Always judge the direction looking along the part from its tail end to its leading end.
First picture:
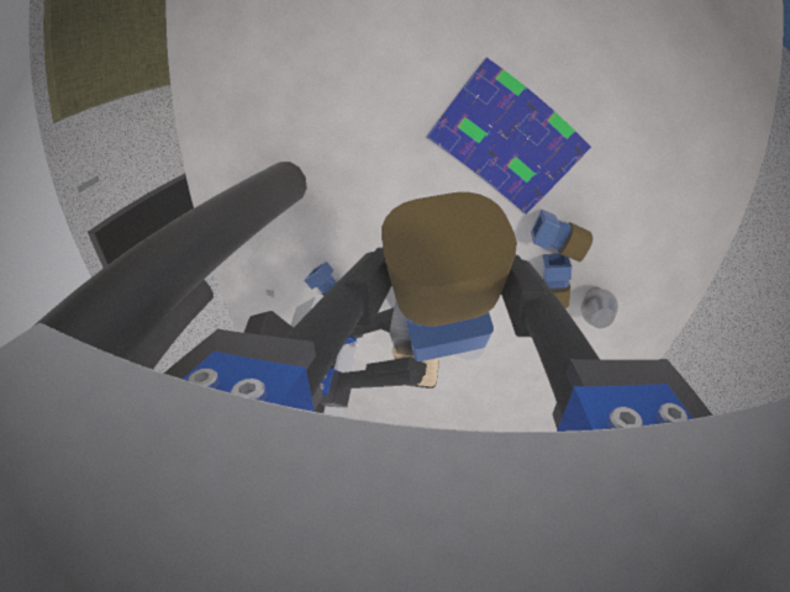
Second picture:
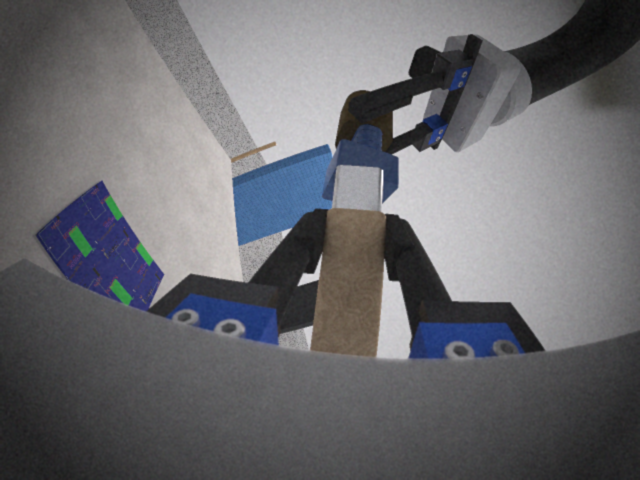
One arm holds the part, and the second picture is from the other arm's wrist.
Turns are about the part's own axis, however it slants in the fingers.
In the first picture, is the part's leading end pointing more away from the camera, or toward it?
Away
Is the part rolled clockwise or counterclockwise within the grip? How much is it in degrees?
16° counterclockwise
